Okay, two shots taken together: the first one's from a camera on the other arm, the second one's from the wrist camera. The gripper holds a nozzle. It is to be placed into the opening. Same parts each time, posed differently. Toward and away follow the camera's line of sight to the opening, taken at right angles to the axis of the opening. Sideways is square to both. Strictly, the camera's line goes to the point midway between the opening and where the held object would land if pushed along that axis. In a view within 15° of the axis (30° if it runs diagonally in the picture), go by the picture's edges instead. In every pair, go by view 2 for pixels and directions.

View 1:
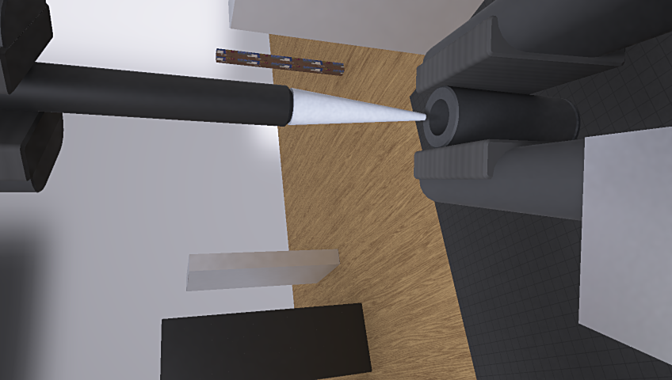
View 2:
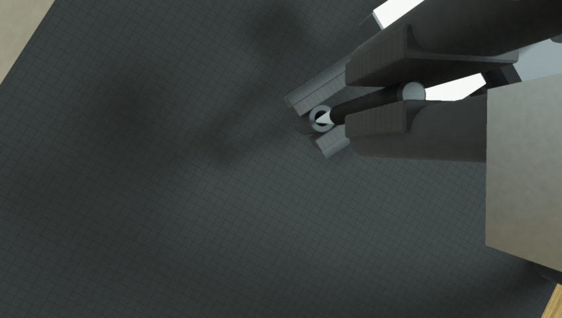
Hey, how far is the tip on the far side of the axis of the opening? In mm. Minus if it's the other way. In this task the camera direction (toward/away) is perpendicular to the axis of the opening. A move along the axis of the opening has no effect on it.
-3
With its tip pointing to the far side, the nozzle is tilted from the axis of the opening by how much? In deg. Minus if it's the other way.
0
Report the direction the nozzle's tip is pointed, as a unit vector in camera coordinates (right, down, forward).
[-0.18, -0.02, 0.98]

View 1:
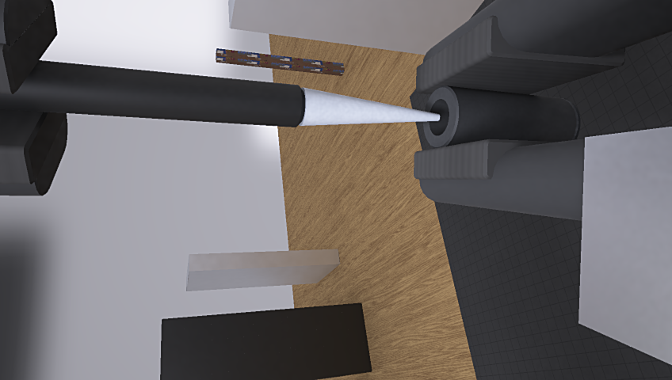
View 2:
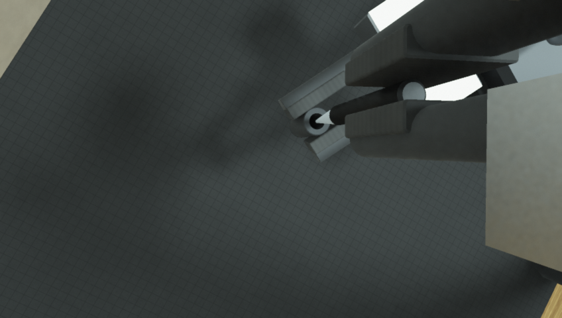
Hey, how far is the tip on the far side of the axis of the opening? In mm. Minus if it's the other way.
0
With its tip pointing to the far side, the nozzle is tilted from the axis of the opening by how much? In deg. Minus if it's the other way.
0
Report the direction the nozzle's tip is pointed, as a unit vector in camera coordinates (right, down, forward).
[-0.18, -0.02, 0.98]

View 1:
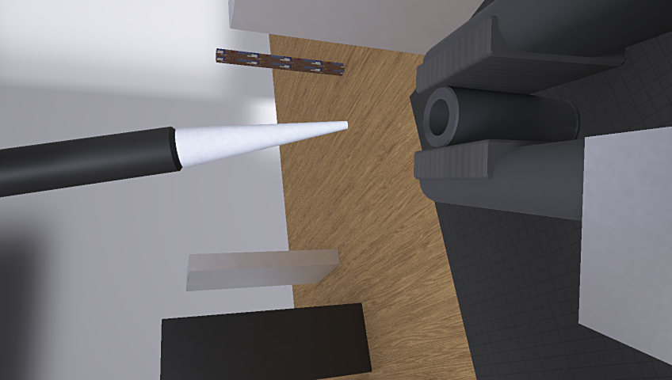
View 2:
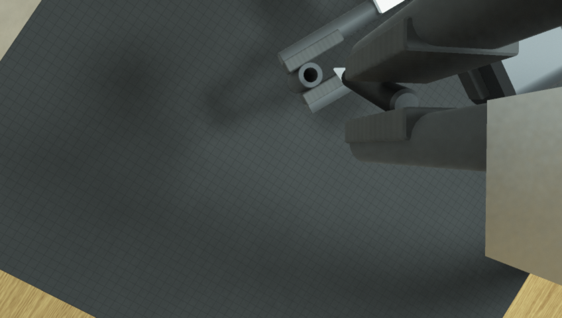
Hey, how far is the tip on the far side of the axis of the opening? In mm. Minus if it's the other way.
+5
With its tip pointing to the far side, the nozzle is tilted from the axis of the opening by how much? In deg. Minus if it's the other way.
+12
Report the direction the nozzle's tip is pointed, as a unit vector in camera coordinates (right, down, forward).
[-0.07, -0.33, 0.94]

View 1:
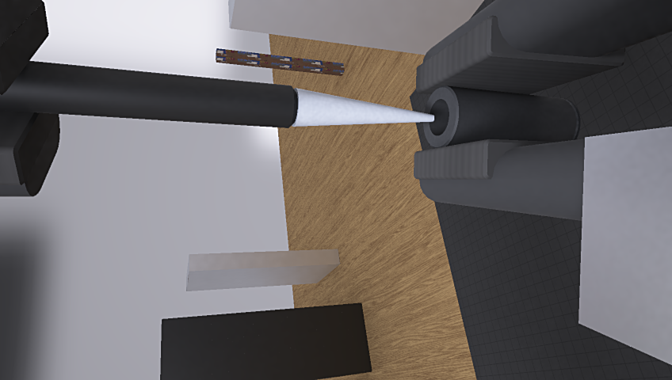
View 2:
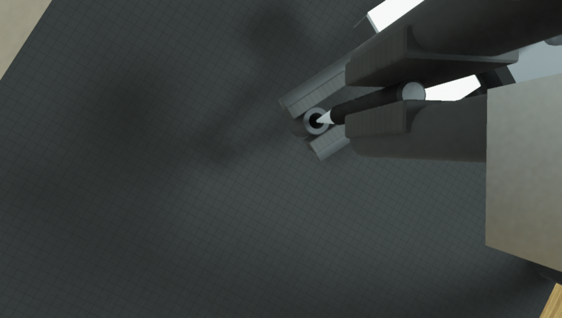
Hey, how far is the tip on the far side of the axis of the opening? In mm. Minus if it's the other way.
0
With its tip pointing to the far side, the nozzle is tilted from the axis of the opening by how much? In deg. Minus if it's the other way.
0
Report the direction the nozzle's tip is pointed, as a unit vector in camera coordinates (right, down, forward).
[-0.18, -0.03, 0.98]

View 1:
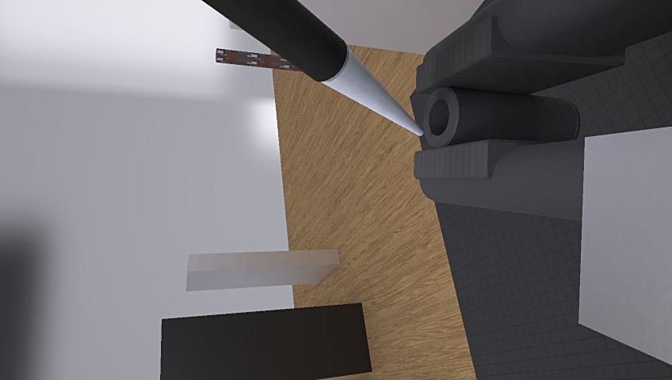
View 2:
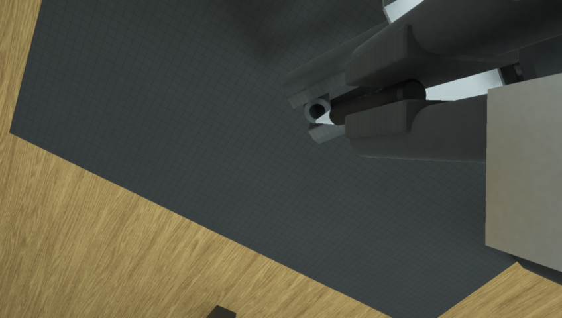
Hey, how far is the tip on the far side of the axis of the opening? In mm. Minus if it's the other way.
+4
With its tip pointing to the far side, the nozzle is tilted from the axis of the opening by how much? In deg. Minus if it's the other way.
+29
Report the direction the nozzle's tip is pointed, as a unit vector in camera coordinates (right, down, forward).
[-0.18, -0.02, 0.98]
